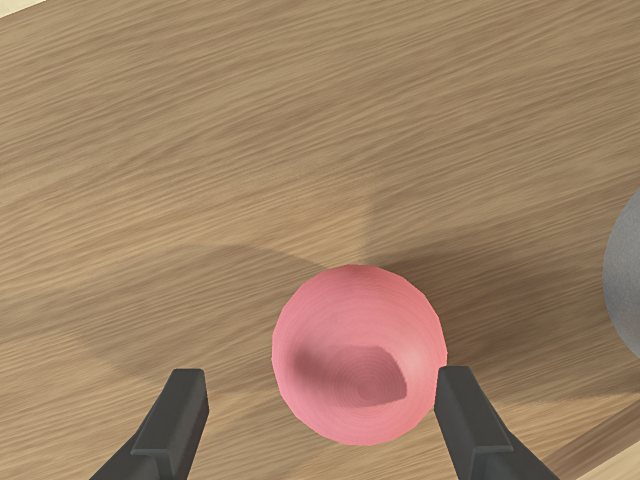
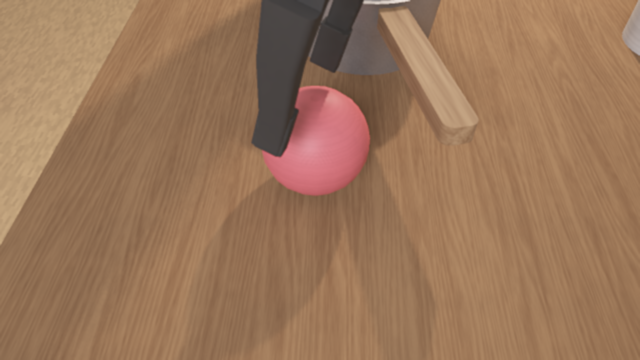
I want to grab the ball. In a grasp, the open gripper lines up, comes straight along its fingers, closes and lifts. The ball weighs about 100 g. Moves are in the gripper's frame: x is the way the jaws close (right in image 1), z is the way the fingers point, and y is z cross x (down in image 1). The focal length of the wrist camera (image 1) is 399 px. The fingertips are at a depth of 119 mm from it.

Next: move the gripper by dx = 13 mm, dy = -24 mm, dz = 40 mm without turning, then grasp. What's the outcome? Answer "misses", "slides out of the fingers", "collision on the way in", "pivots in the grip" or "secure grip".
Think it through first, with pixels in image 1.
Open fingertips: (263, 263) and (446, 261)
Their height above the table: 43 mm
Way in: clear.
The fingers overlap it by 15 mm from their tips.
They meet a corner or a slope.
That's too steep for friction to hold.
Answer: slides out of the fingers

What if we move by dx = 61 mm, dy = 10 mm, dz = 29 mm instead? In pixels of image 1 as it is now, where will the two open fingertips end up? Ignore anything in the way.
(392, 356) and (574, 354)

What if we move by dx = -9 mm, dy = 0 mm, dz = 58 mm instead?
(221, 296) and (378, 294)
